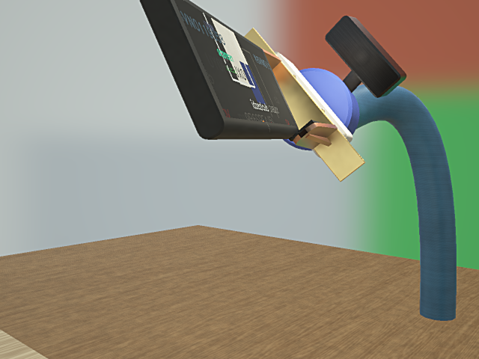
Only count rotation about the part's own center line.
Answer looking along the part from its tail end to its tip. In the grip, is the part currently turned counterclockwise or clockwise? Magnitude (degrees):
Counterclockwise, 15°

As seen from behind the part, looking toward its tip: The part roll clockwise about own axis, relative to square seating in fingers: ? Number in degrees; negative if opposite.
-15
